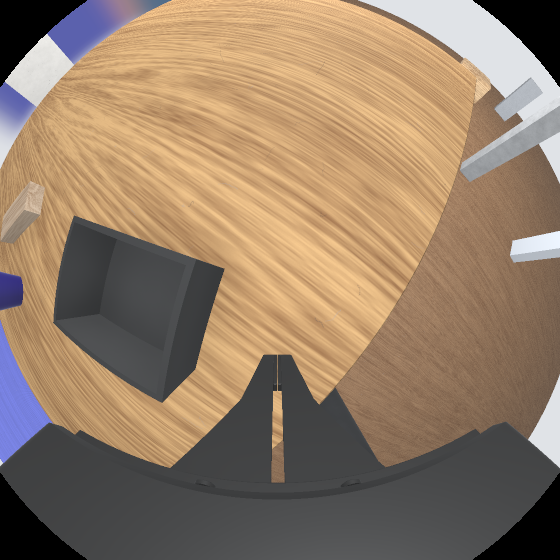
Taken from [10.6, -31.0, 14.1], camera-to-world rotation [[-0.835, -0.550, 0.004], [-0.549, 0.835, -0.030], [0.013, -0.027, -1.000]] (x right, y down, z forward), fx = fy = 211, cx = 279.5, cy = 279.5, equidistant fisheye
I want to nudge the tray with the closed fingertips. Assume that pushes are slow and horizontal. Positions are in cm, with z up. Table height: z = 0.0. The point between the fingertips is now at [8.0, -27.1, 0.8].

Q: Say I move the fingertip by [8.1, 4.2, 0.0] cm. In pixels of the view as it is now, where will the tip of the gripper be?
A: [152, 336]

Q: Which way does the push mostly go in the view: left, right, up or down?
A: left

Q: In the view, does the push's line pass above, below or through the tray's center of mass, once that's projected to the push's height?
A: Below it

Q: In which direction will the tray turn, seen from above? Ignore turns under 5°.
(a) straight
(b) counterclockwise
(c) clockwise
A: c

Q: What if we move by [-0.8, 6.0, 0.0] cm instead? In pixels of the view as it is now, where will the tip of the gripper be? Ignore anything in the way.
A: [241, 421]

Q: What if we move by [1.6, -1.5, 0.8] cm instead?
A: [268, 328]

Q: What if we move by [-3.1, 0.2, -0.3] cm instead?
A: [313, 379]
